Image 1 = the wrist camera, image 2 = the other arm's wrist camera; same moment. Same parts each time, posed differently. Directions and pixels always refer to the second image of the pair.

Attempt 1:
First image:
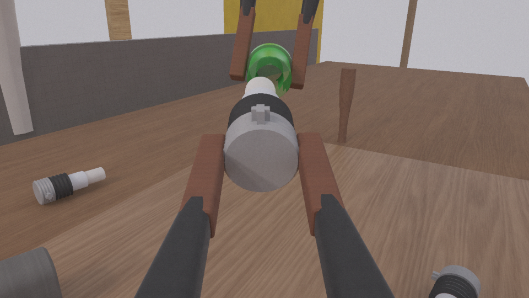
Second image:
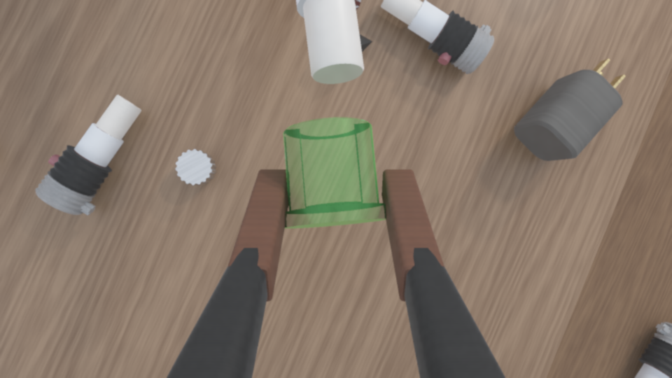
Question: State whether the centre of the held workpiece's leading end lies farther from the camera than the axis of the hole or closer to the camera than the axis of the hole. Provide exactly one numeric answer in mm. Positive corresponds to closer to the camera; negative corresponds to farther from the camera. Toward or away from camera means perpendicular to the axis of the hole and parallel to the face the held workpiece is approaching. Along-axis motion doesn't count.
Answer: -1.5

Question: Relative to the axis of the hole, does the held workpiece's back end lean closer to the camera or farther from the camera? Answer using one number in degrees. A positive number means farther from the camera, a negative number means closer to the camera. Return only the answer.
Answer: 1

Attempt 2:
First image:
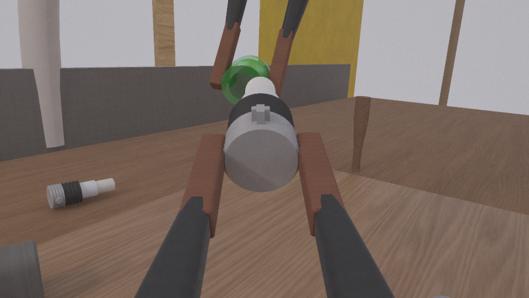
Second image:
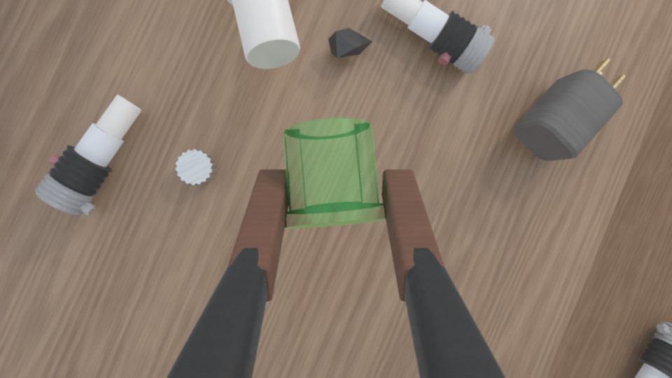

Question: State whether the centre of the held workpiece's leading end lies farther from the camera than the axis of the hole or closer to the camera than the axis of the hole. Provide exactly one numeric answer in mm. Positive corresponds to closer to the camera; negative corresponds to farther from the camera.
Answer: 3.4

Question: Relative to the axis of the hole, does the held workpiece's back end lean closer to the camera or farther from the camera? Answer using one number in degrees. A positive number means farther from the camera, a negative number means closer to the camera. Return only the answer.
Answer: 6

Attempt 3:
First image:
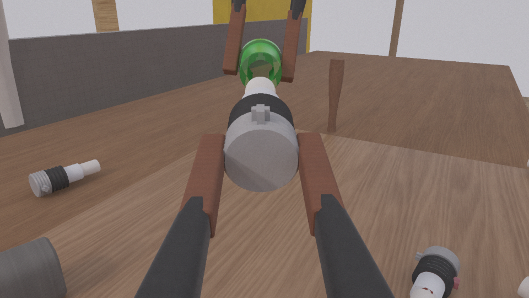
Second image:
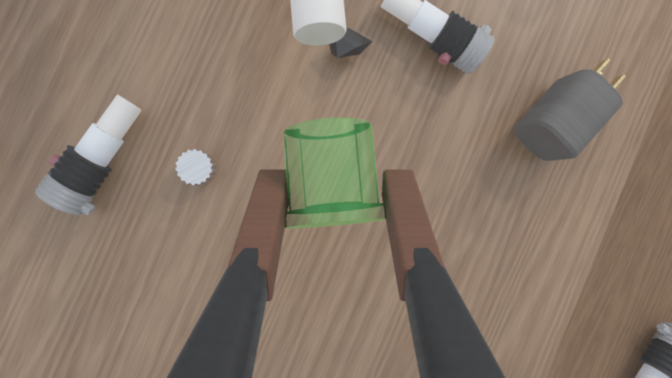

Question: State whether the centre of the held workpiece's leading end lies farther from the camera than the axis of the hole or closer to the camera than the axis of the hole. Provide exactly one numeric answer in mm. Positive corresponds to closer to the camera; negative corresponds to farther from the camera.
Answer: -0.1

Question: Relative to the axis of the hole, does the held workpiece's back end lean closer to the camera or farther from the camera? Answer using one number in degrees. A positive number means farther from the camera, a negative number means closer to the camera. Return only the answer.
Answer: 0

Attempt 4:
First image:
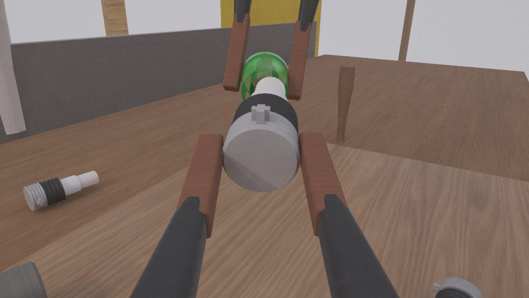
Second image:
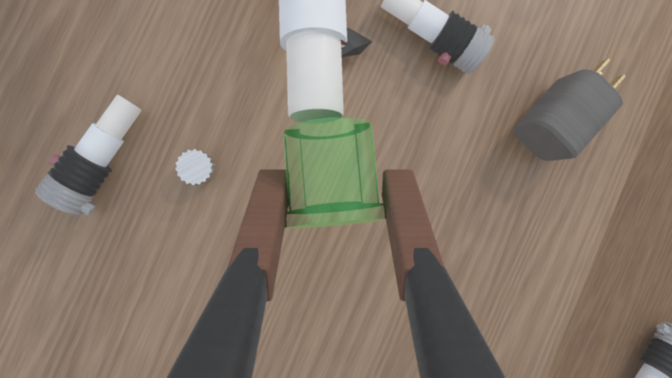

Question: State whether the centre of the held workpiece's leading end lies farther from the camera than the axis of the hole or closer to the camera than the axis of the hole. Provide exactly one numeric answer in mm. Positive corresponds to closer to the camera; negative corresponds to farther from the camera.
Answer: 1.8

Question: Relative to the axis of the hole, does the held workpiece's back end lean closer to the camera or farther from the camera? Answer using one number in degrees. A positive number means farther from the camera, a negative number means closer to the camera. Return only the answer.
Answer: 0

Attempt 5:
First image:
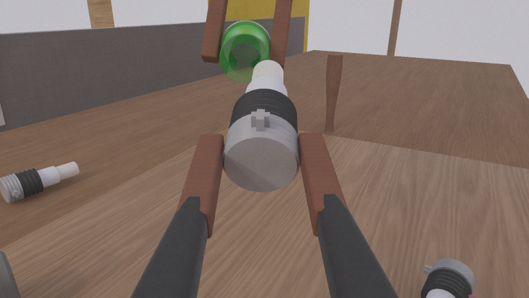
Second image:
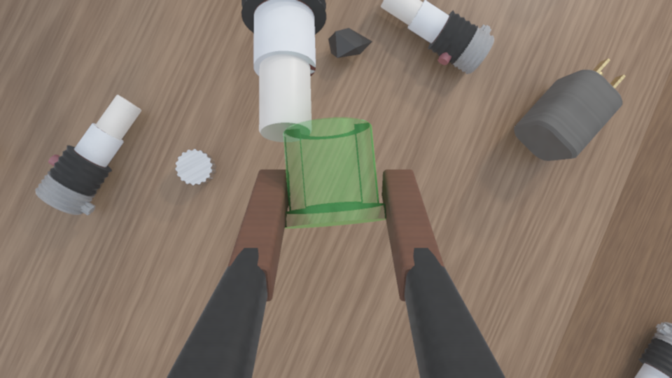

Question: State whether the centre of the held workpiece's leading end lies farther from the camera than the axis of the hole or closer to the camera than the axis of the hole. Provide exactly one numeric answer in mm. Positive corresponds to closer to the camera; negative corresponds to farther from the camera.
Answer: -5.5

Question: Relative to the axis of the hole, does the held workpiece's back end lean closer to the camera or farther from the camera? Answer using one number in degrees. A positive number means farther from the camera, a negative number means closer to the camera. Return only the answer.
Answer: 9
